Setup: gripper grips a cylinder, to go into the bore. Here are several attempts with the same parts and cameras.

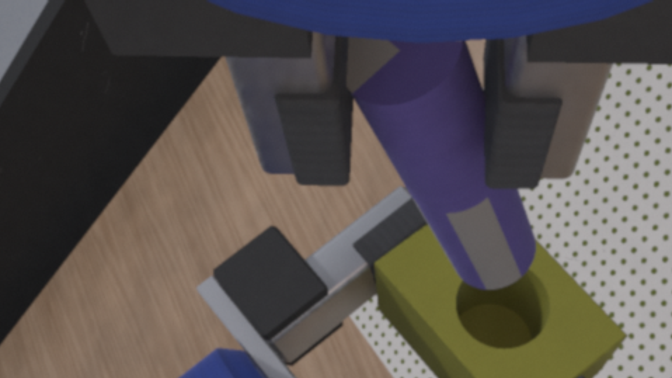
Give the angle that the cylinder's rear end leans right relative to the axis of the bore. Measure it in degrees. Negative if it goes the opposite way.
-18
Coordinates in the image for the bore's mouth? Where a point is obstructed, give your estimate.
[502, 304]

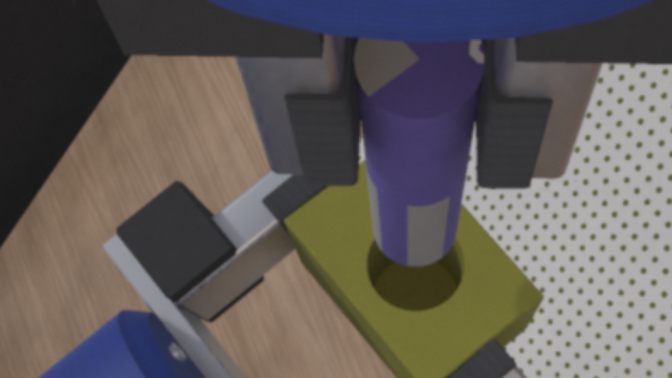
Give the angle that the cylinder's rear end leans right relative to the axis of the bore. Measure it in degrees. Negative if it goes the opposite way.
0
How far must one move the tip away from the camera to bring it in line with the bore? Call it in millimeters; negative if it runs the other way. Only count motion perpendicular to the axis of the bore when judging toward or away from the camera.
-2.6
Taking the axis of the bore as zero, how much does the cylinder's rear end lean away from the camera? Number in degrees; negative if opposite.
0
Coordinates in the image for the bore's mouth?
[415, 263]

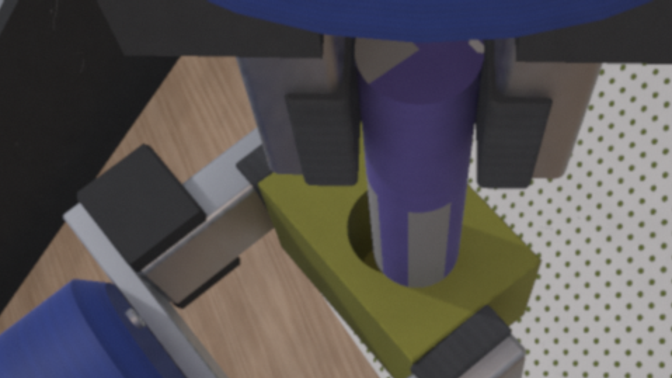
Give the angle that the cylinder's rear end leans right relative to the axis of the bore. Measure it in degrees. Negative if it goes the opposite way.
1
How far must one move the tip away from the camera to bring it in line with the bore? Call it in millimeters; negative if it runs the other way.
5.8
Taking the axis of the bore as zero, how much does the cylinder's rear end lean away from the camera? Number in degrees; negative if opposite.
0
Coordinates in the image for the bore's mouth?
[400, 226]
